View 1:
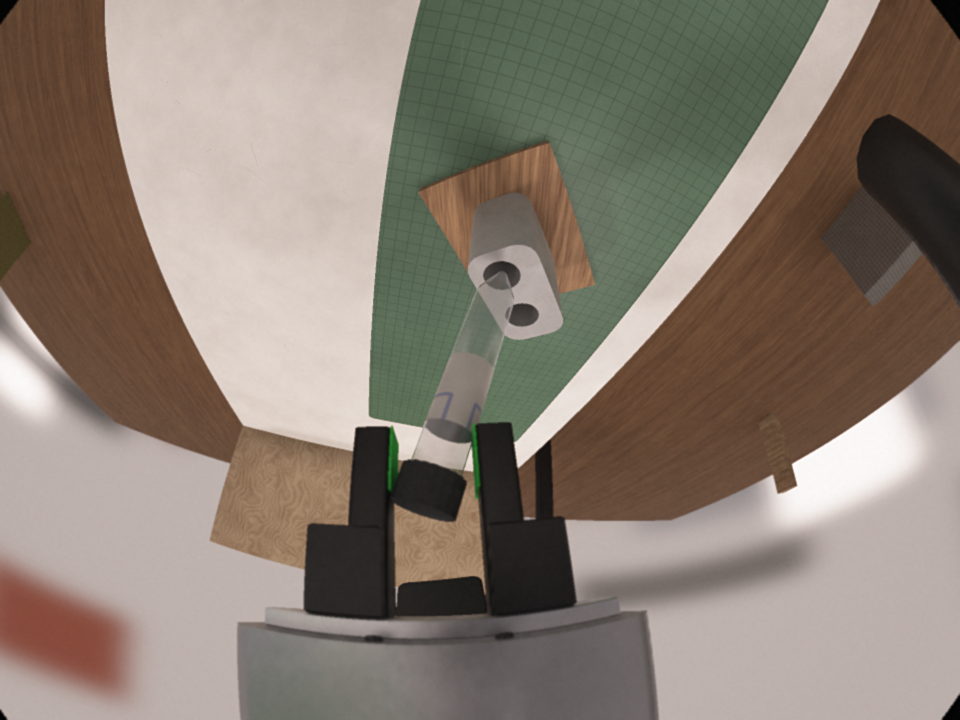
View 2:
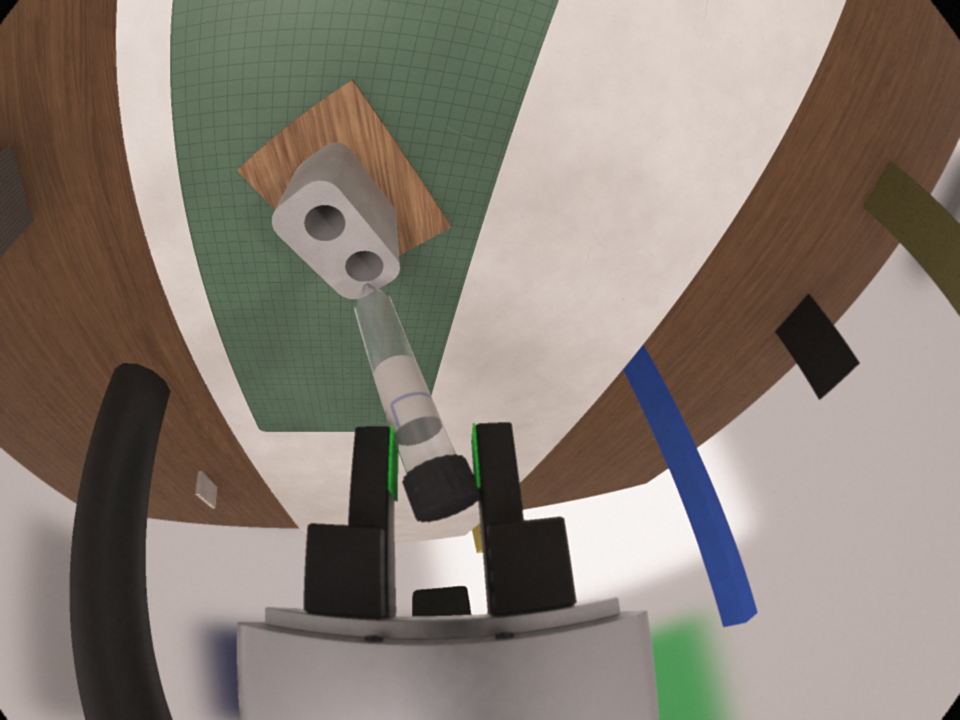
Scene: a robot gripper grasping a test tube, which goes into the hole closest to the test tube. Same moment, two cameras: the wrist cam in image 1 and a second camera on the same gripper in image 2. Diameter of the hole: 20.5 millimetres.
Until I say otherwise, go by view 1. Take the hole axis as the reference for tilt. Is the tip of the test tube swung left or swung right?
It's swung right.
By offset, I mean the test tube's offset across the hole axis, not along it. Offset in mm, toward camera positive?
7.3 mm
